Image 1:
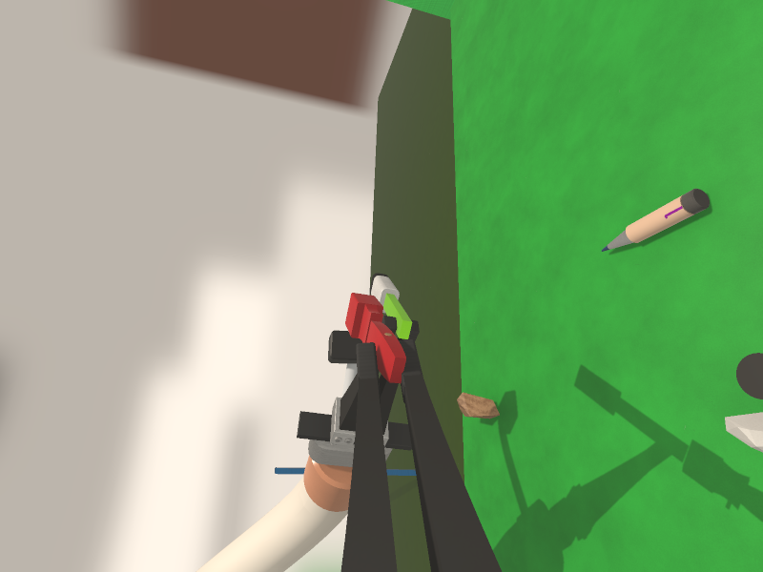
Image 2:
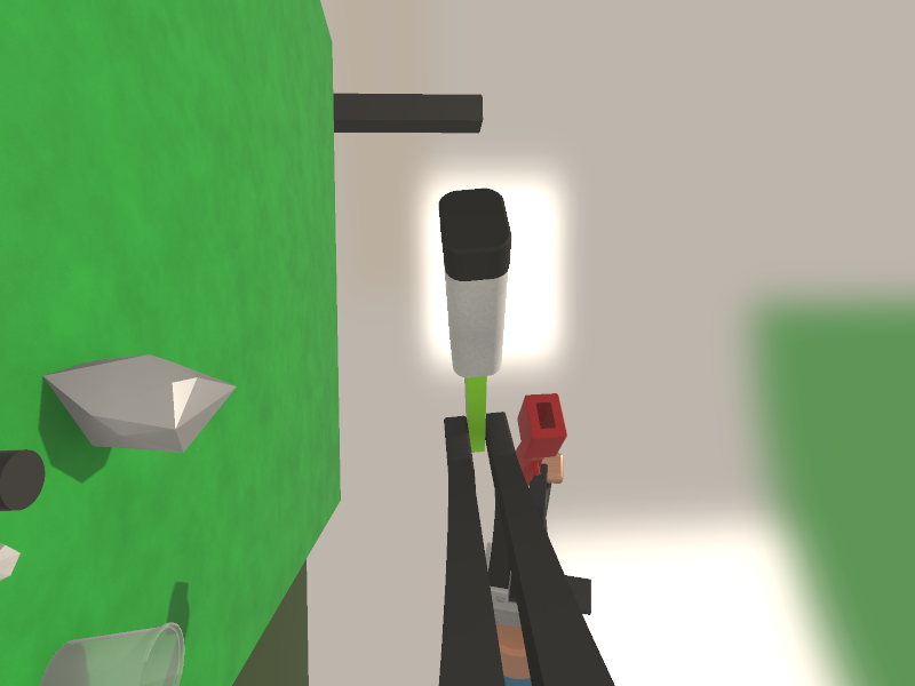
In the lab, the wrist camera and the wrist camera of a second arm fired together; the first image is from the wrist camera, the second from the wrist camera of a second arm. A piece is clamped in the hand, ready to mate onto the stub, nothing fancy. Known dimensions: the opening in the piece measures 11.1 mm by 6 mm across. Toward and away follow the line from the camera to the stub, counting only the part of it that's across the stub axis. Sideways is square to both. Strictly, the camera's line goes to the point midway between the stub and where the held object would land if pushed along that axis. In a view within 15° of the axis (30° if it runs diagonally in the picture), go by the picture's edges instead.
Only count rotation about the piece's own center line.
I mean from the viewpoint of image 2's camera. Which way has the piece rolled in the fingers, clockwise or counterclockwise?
Counterclockwise

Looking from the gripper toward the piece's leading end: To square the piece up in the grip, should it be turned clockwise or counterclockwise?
Counterclockwise

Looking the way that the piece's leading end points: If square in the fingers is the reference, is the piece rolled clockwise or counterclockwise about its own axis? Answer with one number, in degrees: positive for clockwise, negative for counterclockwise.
15

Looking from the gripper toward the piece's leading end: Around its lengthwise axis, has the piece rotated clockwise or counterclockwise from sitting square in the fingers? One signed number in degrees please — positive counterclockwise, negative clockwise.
-15
